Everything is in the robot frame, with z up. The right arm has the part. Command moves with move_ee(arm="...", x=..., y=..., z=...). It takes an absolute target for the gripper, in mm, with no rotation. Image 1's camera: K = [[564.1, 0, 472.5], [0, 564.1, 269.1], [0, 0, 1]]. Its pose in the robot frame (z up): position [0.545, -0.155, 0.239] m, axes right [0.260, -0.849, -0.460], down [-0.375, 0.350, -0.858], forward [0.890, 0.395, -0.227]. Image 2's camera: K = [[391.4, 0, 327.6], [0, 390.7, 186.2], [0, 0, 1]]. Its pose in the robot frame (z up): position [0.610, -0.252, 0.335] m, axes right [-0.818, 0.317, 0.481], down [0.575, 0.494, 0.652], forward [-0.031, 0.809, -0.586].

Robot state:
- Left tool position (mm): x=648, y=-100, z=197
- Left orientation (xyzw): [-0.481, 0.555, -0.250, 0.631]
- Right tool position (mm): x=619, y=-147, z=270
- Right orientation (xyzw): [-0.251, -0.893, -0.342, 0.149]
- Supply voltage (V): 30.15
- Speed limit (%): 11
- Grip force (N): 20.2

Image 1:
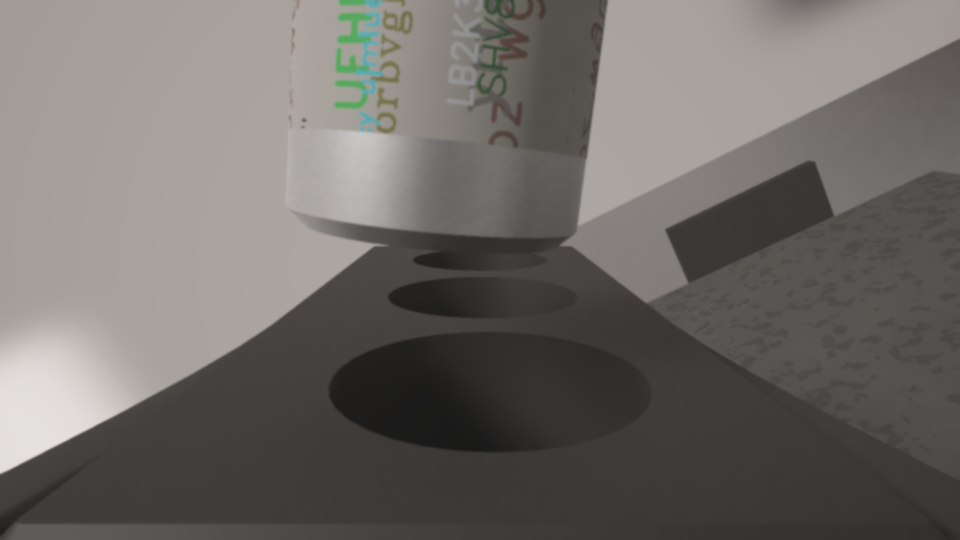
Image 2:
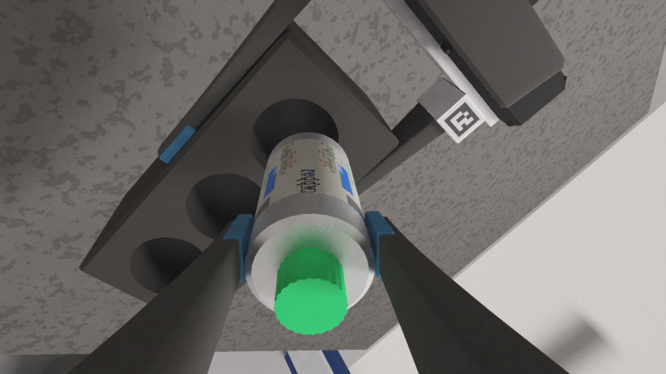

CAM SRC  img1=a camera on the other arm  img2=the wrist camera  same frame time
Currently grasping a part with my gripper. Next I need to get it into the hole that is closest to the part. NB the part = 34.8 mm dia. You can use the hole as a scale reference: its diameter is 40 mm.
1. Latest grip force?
20.2 N
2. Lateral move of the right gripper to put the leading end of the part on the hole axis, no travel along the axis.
move_ee(arm="right", x=620, y=-153, z=267)
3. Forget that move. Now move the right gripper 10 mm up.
move_ee(arm="right", x=619, y=-147, z=280)
